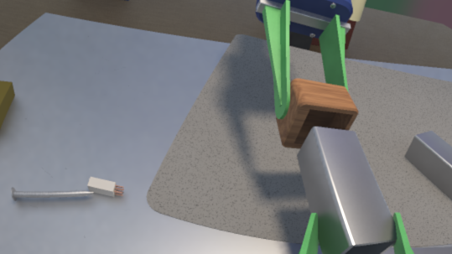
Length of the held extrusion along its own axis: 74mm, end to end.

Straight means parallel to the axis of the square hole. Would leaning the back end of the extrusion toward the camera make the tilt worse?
No
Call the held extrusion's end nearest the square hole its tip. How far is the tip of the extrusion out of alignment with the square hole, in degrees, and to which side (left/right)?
3.0 degrees, right
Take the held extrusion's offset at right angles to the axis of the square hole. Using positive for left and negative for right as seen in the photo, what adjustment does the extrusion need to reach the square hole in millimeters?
-2.1 mm
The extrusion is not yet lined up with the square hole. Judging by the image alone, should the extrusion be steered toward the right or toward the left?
Toward the right
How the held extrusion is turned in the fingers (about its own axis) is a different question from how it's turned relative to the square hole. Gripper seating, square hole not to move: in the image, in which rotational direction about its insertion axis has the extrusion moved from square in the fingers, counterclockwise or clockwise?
Clockwise
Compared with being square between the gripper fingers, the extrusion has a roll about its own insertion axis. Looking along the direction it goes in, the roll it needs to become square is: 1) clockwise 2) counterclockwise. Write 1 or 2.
2
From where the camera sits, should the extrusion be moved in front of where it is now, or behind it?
in front
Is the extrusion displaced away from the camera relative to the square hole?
Yes
